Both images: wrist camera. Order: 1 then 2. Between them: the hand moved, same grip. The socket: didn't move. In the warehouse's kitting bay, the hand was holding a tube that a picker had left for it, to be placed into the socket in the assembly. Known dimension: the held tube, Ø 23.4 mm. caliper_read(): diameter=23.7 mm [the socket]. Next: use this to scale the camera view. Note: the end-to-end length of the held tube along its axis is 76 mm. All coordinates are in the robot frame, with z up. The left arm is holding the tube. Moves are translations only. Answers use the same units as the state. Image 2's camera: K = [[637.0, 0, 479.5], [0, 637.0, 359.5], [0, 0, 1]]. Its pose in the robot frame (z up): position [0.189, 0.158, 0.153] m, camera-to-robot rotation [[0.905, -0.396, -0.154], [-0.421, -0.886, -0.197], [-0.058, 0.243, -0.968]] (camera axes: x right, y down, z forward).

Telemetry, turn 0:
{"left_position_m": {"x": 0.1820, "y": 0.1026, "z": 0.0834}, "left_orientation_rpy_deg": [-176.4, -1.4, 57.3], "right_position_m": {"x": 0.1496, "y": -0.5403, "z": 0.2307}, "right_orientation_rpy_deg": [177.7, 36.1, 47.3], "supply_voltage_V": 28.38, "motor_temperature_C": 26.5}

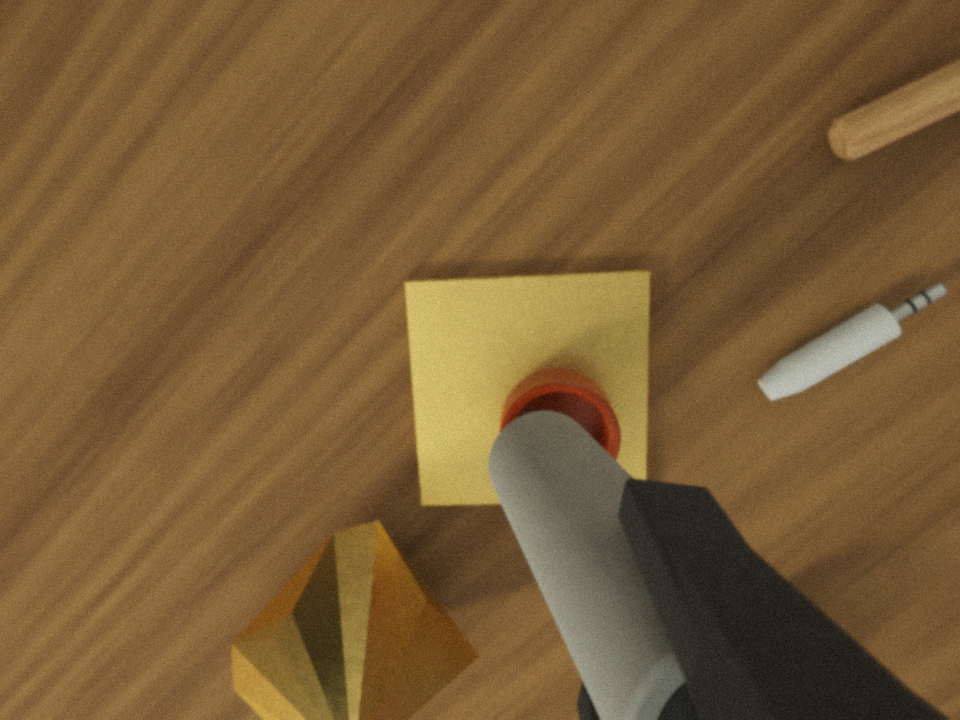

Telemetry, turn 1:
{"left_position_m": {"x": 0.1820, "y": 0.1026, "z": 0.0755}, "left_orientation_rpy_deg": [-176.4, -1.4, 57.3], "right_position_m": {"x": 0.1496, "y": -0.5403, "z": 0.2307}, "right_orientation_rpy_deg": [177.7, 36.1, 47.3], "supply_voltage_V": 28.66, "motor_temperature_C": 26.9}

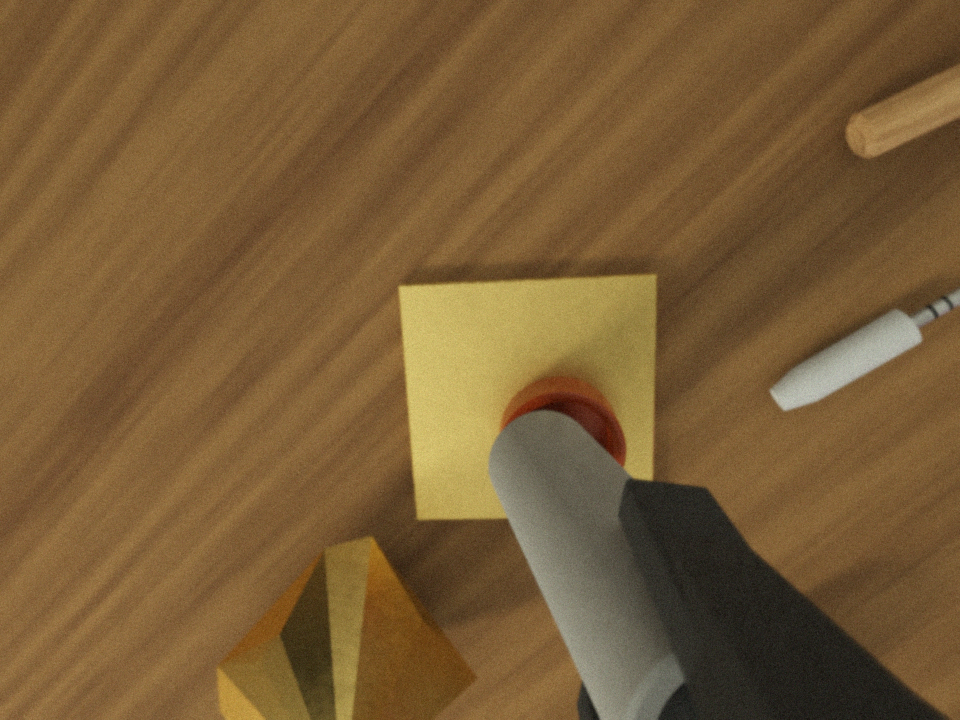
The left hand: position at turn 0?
{"x": 0.1820, "y": 0.1026, "z": 0.0834}

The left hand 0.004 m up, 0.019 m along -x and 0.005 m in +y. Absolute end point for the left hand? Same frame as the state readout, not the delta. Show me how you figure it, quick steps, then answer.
Now at {"x": 0.1820, "y": 0.1026, "z": 0.0755}
Move by {"x": -0.0190, "y": 0.0050, "z": 0.0040}
x: 0.1820 - 0.0190 = 0.1630
y: 0.1026 + 0.0050 = 0.1076
z: 0.0755 + 0.0040 = 0.0795
Answer: {"x": 0.1630, "y": 0.1076, "z": 0.0795}
